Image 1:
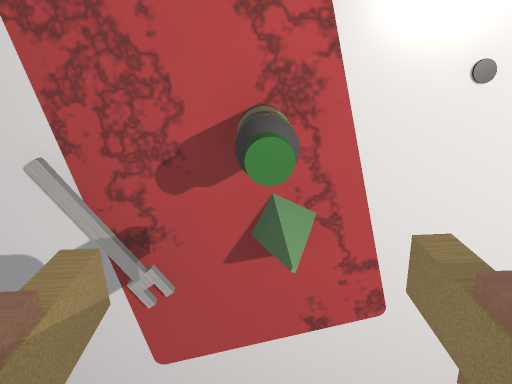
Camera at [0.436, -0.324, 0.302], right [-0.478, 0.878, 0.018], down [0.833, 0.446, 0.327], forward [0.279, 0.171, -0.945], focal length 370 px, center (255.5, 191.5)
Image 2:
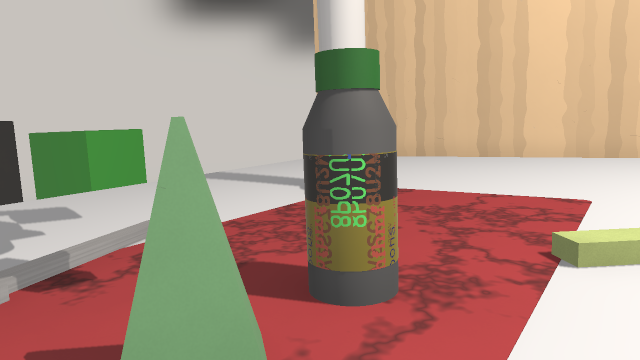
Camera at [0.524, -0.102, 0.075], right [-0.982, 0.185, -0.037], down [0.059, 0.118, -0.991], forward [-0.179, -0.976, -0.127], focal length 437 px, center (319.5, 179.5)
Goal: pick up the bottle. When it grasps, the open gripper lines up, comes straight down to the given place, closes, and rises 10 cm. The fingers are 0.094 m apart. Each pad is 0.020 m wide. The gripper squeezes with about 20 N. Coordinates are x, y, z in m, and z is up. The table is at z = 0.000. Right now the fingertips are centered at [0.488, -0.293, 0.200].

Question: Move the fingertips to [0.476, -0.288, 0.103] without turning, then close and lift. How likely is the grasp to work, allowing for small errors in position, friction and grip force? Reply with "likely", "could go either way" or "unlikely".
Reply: could go either way

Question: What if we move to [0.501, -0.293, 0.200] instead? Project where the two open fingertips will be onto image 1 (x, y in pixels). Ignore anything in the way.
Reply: [93, 304] and [383, 291]

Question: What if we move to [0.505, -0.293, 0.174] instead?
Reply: [115, 270] and [354, 260]

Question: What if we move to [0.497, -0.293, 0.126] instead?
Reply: [153, 209] and [337, 201]
